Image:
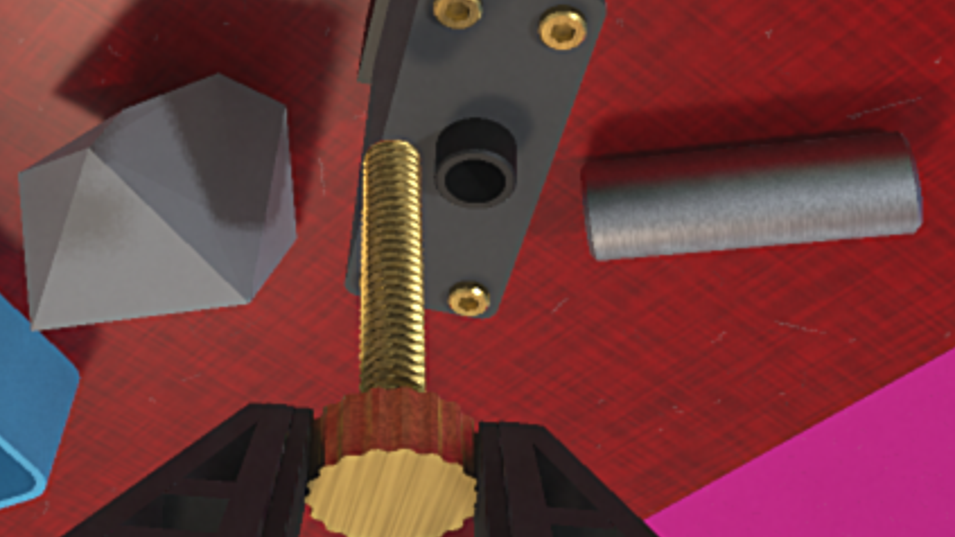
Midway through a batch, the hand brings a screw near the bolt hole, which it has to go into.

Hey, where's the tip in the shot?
[392, 157]
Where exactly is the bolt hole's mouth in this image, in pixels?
[475, 181]
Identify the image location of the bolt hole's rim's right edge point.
[506, 183]
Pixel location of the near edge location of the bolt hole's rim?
[477, 159]
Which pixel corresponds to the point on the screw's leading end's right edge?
[419, 158]
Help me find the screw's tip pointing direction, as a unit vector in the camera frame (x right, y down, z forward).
[-0.01, -0.60, 0.80]
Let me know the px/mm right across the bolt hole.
6.8
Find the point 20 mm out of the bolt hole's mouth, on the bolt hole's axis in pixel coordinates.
[472, 287]
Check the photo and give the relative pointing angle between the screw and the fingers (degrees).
34°
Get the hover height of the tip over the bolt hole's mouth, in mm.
6 mm
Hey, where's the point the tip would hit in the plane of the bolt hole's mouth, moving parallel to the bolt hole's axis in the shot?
[395, 126]
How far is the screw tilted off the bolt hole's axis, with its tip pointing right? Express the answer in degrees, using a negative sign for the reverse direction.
-4
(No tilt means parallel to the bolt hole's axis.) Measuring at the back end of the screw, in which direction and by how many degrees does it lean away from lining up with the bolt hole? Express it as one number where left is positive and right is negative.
-4°
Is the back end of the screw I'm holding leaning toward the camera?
No.
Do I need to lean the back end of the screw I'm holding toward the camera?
Yes.
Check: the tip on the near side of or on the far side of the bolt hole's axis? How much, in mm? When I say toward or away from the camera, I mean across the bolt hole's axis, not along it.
near side, 10 mm
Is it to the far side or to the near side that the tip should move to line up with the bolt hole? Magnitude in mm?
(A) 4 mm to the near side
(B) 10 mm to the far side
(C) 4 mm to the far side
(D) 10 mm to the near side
B
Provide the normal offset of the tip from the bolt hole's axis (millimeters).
16 mm
